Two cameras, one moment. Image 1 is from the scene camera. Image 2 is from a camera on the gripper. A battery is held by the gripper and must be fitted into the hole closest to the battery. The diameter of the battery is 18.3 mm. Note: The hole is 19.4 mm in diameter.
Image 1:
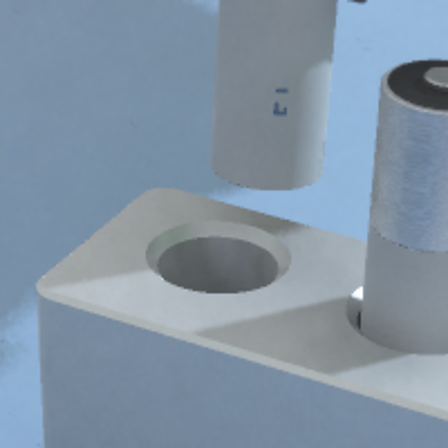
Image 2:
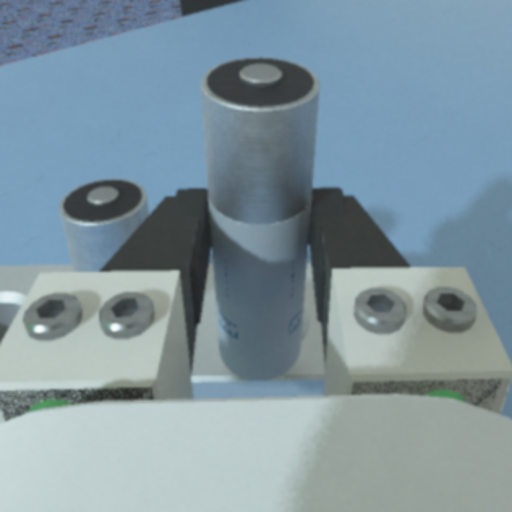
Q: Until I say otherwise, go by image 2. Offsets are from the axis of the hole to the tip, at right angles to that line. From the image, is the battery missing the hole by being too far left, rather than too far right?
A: Yes
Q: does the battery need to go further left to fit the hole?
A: no
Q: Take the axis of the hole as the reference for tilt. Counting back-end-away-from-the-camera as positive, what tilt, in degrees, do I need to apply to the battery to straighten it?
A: 5 degrees
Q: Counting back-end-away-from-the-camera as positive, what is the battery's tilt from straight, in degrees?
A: -5 degrees
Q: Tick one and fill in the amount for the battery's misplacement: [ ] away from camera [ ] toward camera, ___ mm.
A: Toward camera, 15 mm
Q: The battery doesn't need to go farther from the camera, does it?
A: Yes, it does.
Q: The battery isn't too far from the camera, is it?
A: No, it isn't.
